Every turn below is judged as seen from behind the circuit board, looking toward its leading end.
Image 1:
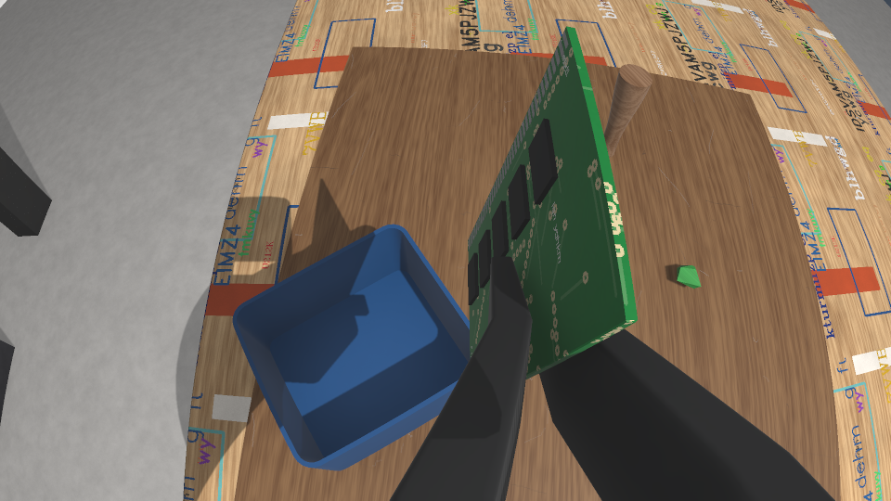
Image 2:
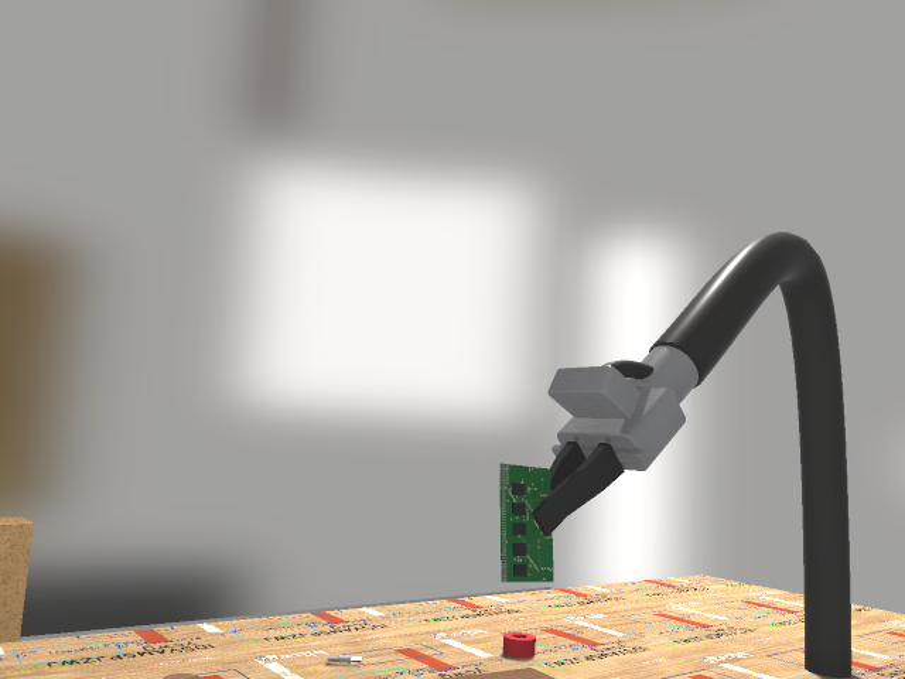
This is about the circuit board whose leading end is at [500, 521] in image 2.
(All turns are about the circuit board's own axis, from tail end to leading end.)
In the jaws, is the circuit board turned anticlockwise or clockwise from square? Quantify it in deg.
clockwise, 9.2 deg
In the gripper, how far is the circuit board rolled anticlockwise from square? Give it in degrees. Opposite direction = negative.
-9.2
